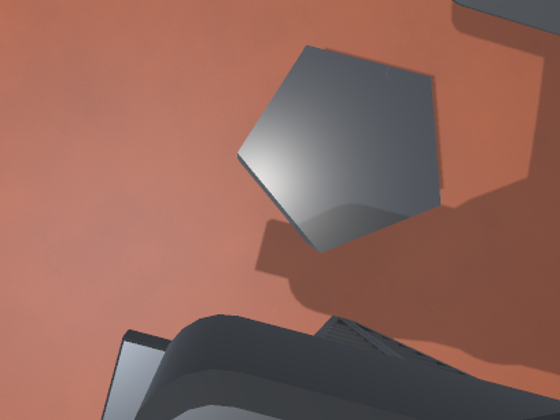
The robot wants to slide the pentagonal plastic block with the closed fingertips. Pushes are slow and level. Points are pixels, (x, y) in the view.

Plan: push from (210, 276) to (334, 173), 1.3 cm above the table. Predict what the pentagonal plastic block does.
It slides, and turns counterclockwise by about 25° (seen from above).
